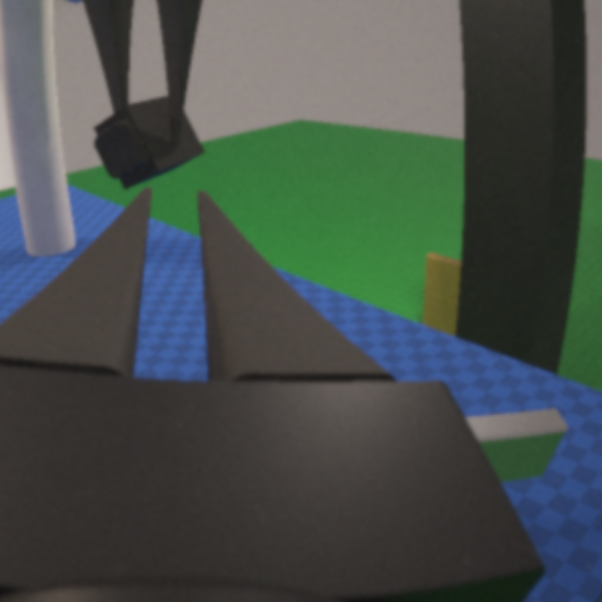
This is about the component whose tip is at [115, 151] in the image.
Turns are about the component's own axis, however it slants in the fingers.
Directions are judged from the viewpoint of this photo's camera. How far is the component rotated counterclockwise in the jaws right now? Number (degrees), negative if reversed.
+17.5
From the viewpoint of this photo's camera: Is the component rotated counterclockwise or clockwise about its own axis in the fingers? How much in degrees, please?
counterclockwise, 17.5°
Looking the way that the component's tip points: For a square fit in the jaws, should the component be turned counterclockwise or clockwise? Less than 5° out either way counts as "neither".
counterclockwise
